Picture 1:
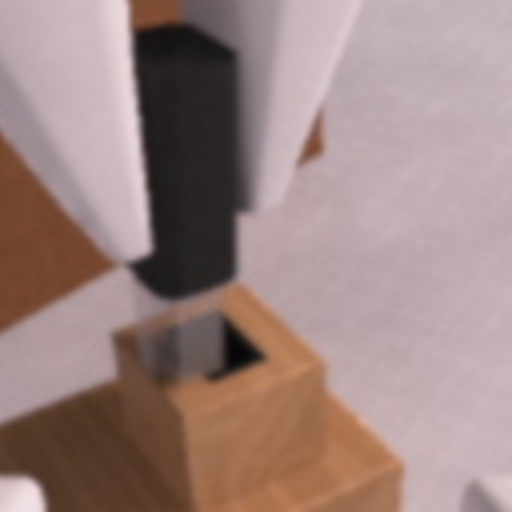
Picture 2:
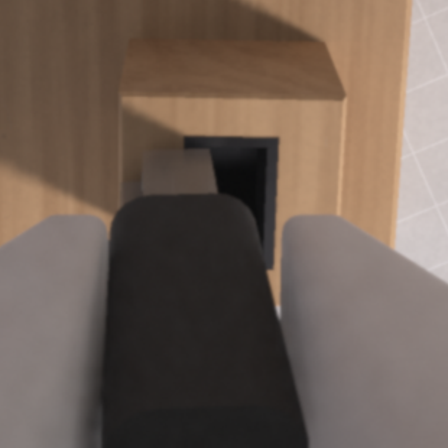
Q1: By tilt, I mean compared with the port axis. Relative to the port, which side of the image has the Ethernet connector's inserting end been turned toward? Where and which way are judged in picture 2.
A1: Left
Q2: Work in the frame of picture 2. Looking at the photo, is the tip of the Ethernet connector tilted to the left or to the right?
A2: To the left.
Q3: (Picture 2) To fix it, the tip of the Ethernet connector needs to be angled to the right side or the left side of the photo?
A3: It needs to be angled to the right side.
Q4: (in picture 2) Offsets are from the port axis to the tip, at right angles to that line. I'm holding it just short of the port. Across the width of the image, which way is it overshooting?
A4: To the left.
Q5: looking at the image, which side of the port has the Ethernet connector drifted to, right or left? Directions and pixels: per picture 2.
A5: left
